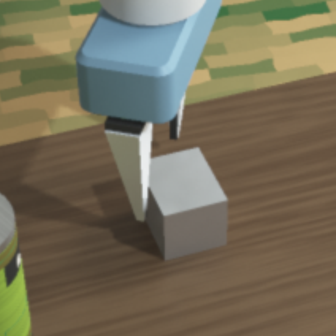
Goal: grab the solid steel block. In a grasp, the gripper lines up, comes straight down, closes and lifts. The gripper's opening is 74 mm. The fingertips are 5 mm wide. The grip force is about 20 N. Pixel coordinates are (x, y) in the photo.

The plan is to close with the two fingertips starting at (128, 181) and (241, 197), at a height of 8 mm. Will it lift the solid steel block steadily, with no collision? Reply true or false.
false
